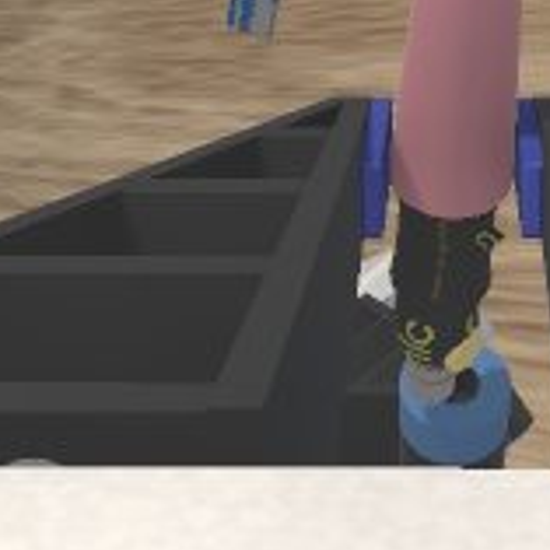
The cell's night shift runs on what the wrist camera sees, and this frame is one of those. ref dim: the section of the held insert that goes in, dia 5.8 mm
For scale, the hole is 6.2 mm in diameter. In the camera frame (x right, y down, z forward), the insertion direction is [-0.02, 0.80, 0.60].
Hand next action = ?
Tilt the held insert's back end 2 deg left, pivoting on its tip. Shift the held insert 3.1 mm right and 4.1 mm away from the camera. Then push it straight in.
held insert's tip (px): (429, 384)
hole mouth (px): (455, 383)
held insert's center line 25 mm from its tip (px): (443, 239)
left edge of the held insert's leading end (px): (405, 382)
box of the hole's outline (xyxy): [430, 362, 480, 404]
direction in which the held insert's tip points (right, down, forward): [-0.06, 0.80, 0.60]
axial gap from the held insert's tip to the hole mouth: 5.1 mm
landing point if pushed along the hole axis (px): (428, 410)
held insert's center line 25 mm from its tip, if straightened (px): (434, 239)
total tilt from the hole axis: 2 deg
